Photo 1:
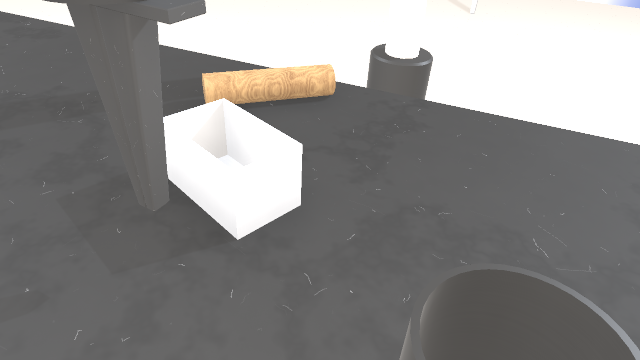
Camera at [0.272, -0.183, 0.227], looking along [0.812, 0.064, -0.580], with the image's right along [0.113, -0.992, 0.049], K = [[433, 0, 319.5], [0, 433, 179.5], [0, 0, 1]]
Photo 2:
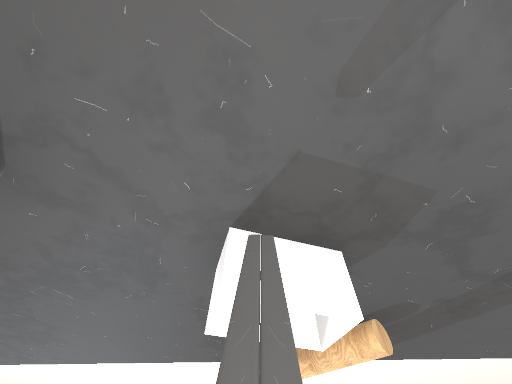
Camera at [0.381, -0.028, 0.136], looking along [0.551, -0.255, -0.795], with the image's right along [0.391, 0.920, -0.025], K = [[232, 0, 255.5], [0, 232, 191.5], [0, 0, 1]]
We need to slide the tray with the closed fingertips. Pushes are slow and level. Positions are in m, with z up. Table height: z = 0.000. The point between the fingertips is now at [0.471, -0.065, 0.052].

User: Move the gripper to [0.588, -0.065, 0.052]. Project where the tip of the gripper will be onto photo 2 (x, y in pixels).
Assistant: [315, 330]

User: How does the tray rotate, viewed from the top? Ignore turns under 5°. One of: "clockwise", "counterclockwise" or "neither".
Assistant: clockwise

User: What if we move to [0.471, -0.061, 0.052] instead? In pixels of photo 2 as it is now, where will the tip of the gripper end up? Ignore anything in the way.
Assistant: [268, 238]

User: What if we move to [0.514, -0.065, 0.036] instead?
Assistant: [284, 261]

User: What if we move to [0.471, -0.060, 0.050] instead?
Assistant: [270, 235]

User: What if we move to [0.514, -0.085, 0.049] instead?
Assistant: [258, 285]
